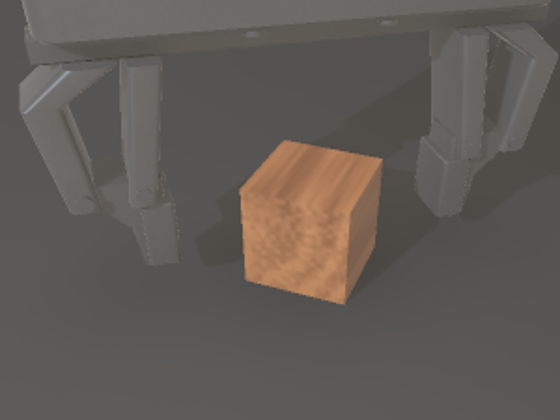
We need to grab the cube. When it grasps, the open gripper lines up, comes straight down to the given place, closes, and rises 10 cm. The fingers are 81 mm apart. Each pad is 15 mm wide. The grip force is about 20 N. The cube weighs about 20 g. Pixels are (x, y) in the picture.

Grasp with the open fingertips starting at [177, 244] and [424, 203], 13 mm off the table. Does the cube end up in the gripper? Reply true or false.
true
